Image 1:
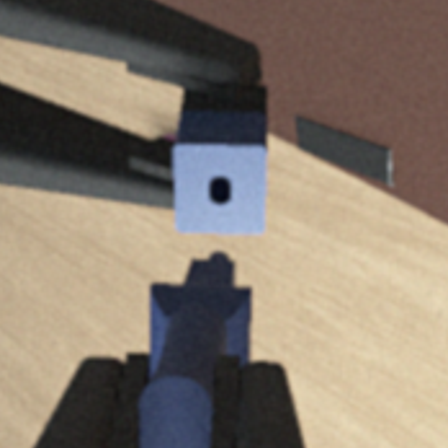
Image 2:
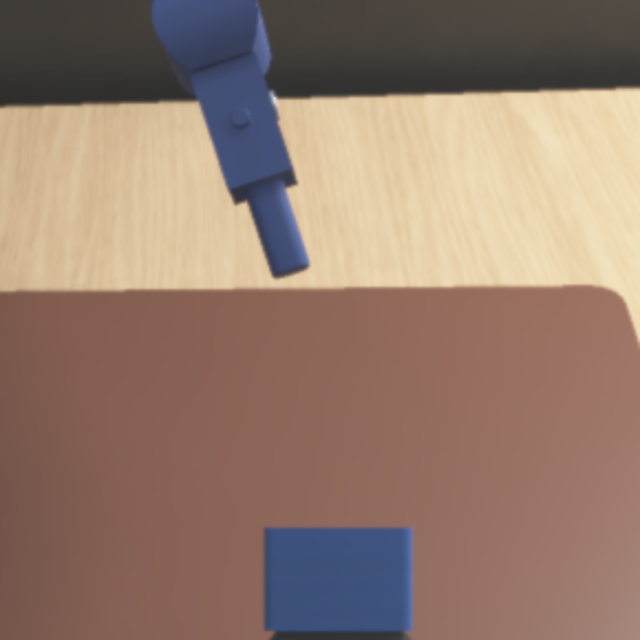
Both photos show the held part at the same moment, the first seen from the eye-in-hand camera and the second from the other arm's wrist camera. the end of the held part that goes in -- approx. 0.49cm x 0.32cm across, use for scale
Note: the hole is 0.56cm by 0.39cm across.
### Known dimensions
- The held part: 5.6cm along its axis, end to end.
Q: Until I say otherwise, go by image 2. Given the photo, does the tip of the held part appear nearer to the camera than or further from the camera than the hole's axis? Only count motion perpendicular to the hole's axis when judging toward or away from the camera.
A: Further

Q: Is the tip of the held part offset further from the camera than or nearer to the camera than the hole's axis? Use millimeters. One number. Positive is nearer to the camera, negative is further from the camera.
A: -1
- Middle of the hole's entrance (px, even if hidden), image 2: (341, 530)
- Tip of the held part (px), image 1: (218, 266)

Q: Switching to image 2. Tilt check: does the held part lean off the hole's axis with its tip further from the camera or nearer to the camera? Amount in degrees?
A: Further, 0.7°
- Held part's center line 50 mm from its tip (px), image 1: (181, 405)
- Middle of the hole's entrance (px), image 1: (220, 190)
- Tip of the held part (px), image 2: (291, 271)
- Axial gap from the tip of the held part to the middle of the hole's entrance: 31 mm
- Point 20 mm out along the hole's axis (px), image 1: (214, 259)
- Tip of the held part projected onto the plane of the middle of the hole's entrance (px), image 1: (226, 158)
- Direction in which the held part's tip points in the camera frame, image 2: [0.31, 0.95, 0.03]
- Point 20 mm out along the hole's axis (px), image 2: (341, 360)
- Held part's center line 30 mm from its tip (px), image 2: (210, 27)
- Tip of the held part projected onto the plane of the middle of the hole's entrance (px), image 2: (291, 530)

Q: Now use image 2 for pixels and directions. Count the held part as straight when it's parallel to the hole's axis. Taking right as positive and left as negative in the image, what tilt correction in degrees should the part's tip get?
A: -18.3°

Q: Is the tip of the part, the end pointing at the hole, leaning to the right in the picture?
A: Yes

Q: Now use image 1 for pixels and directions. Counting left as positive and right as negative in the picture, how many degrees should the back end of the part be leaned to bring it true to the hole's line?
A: -3.2°

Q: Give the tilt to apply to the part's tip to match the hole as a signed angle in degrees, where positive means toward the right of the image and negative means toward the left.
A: -3.2°

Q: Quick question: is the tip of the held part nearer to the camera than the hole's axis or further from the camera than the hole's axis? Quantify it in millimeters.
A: Nearer, 6 mm
